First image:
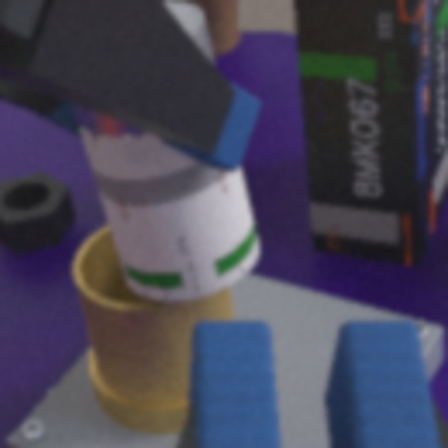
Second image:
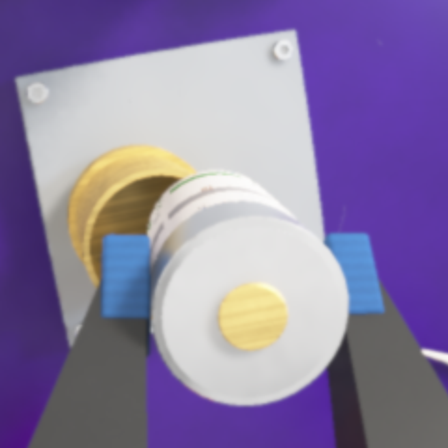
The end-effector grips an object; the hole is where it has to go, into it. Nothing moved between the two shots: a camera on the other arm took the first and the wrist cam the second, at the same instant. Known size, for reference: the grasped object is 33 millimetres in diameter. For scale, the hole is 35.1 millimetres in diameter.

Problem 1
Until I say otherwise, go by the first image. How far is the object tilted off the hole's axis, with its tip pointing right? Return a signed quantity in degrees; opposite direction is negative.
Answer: 5
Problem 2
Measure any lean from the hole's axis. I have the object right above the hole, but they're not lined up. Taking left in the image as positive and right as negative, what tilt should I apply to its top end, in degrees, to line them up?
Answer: -5°
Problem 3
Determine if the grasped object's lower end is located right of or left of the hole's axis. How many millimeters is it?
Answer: 10.3 mm right
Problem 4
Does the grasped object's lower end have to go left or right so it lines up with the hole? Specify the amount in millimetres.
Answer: 10.3 mm left
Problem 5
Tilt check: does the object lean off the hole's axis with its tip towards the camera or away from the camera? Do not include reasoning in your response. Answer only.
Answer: Towards
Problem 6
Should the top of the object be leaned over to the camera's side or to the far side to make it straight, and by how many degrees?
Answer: To the camera's side, 6 degrees.
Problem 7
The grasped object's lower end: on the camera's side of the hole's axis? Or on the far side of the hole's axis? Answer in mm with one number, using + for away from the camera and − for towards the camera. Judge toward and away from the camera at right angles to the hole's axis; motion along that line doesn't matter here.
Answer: -8.0
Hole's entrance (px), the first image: [148, 258]
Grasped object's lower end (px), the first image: [192, 261]
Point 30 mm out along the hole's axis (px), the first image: [130, 159]
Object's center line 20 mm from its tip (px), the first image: [172, 191]
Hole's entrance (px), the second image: [160, 245]
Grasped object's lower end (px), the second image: [214, 237]
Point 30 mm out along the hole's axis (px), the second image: [185, 278]
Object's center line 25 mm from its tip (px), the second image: [226, 262]
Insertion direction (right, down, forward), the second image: [-0.14, -0.15, 0.98]
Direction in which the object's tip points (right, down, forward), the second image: [0.00, -0.14, 0.99]
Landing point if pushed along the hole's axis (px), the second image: [211, 234]
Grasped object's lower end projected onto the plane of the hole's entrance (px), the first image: [193, 271]
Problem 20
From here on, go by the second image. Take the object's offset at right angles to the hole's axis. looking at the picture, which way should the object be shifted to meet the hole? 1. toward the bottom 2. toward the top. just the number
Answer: 1
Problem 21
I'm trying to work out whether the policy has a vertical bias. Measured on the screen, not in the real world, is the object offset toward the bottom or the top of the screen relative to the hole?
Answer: Top
